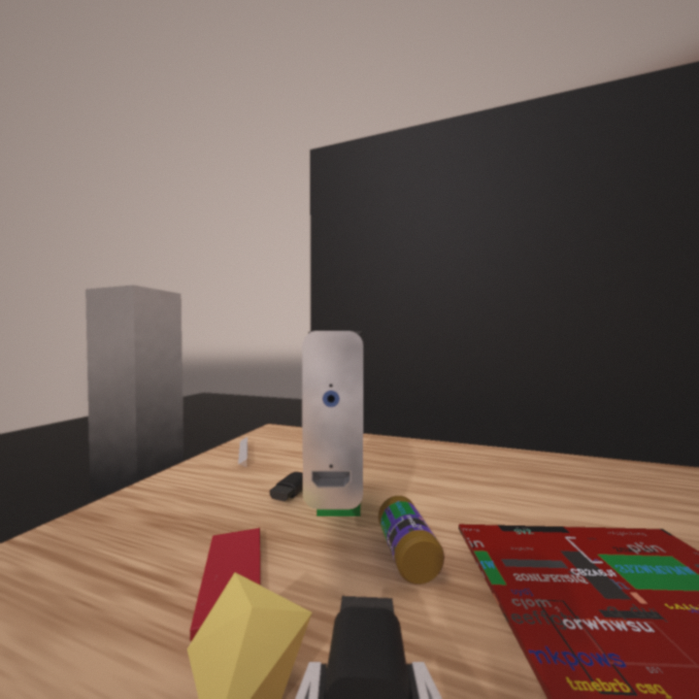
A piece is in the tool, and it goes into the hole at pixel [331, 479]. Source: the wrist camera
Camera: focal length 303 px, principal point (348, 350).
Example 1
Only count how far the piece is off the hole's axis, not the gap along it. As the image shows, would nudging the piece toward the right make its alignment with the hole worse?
Yes

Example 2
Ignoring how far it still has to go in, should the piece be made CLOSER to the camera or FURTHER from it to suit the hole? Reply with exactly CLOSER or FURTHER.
CLOSER

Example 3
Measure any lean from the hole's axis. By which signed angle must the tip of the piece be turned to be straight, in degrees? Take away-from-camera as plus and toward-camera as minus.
-13°

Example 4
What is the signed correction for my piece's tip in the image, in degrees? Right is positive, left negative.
-4°

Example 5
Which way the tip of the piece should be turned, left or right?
It should be turned to the left.

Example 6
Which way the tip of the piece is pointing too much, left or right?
It points too much to the right.
